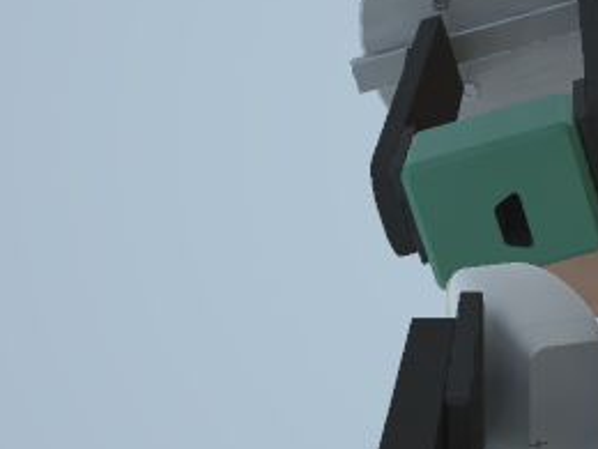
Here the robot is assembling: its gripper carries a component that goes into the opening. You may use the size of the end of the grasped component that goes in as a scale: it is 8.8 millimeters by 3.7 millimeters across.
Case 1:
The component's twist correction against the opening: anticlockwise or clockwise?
The twist correction is anticlockwise.
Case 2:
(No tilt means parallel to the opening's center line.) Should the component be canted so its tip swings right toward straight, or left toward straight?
Right
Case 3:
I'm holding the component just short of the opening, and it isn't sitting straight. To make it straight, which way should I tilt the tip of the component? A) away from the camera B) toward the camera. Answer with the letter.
B
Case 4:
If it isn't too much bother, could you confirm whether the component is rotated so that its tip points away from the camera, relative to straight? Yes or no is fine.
Yes
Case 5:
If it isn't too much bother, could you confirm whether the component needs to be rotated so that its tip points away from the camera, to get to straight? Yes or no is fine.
No
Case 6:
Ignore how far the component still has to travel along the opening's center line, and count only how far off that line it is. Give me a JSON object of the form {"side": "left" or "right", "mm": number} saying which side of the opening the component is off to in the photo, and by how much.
{"side": "left", "mm": 5.8}
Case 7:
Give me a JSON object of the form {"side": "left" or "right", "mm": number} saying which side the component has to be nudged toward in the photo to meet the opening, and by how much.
{"side": "right", "mm": 5.8}
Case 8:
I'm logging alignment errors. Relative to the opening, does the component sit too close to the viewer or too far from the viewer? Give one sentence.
It sits too close to the viewer.
